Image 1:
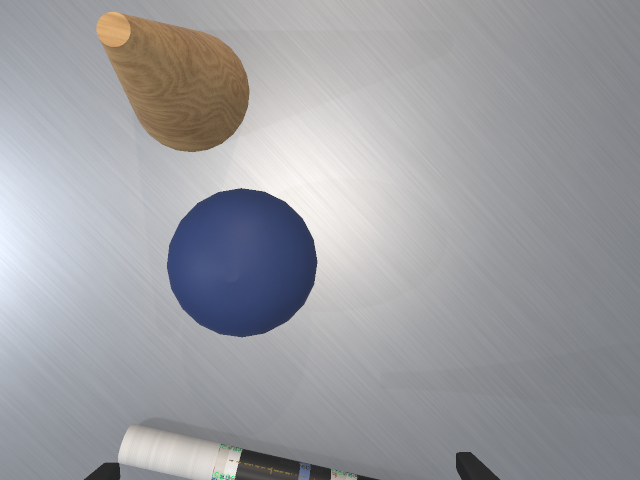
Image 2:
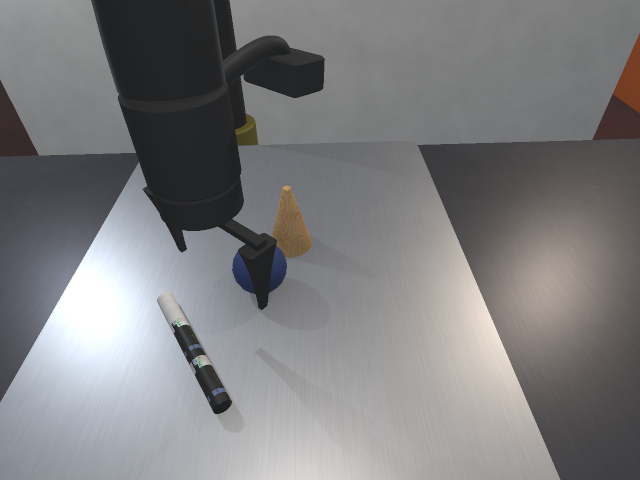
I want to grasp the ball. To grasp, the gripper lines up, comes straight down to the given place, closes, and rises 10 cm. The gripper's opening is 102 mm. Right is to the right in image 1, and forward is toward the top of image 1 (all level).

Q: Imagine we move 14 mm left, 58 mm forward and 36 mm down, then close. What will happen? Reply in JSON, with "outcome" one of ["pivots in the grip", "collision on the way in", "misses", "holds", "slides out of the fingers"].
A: {"outcome": "holds"}

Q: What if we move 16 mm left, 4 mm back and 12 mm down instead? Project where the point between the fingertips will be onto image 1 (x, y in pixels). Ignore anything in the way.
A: (241, 456)

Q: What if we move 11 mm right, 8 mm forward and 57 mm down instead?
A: (322, 370)

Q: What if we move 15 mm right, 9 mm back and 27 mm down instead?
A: (333, 449)

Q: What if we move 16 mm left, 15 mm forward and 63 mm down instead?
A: (258, 350)

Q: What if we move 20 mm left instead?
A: (223, 466)
